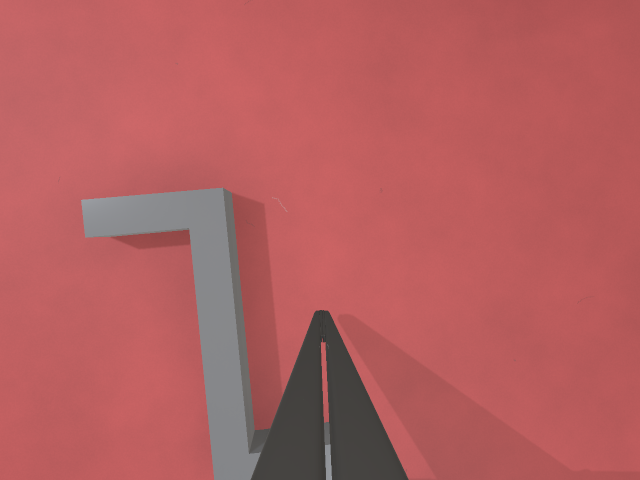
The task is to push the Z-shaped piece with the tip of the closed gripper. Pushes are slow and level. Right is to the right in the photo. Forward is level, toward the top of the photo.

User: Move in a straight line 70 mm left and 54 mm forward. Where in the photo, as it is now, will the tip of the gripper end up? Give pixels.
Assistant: (176, 202)

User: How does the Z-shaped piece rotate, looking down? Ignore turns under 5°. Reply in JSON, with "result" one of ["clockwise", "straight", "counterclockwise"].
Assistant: {"result": "counterclockwise"}
